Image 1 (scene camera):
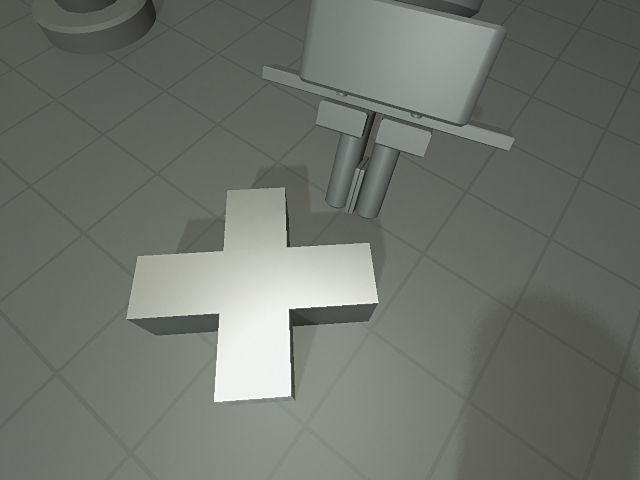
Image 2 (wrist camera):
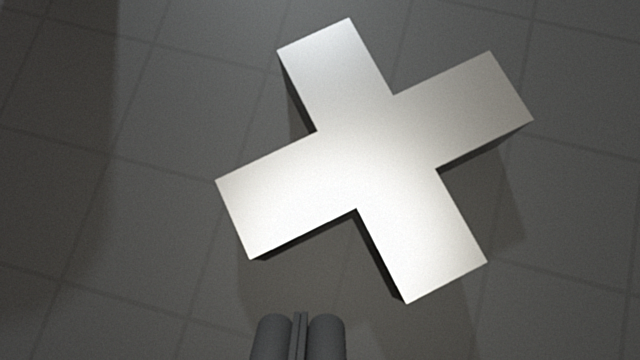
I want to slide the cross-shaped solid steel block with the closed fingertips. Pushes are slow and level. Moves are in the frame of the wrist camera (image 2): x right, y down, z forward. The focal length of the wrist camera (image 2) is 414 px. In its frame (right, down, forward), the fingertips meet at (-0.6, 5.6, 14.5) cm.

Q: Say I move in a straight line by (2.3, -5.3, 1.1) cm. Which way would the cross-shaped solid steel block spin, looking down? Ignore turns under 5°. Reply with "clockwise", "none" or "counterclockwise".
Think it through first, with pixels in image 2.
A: The push goes from (301, 338) to (362, 186).
In image 2, it goes mostly up.
The center of mass is at (371, 161).
The push's line passes through the center of mass.
Pushing up, through the center of mass, slides it with almost no turn.
Answer: none

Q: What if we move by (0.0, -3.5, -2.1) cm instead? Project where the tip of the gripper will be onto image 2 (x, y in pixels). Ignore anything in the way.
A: (298, 249)

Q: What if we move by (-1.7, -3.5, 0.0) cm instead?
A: (254, 237)

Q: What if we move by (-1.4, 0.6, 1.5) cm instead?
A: (266, 339)
